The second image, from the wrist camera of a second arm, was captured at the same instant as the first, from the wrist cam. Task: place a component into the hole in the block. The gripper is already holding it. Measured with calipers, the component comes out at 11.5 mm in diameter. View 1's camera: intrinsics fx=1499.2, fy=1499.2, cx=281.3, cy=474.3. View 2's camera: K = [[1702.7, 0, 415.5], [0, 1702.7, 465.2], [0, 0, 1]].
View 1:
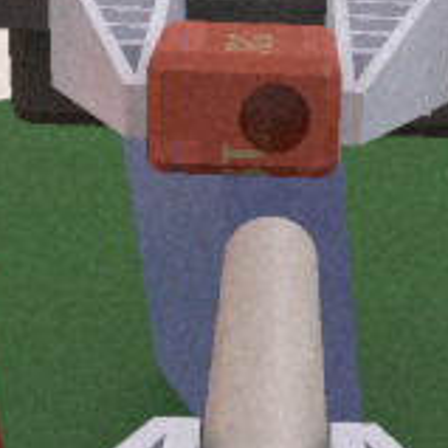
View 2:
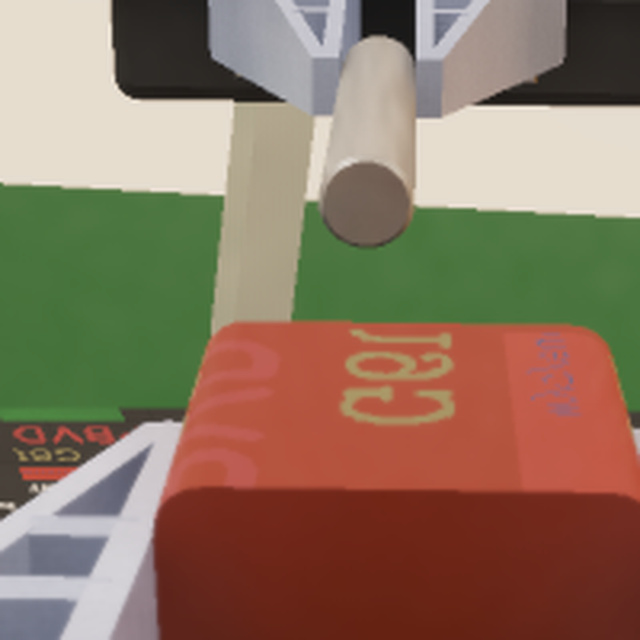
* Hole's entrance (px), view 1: (274, 118)
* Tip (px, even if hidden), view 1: (270, 260)
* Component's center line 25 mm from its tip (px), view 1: (268, 332)
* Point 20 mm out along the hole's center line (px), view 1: (273, 148)
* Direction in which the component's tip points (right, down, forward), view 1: [0.00, -0.44, 0.90]
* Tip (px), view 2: (366, 203)
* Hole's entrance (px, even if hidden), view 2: (343, 423)
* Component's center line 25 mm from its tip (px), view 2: (371, 148)
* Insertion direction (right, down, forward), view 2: [0.00, 0.43, -0.90]
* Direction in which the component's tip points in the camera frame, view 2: [0.00, 0.43, -0.90]
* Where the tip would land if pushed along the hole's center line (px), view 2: (343, 445)
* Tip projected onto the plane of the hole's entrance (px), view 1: (274, 130)
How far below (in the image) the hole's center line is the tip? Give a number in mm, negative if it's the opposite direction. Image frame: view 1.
1.9
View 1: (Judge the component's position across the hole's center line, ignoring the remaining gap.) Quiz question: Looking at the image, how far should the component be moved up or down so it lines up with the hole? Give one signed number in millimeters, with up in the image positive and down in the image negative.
+1.9 mm
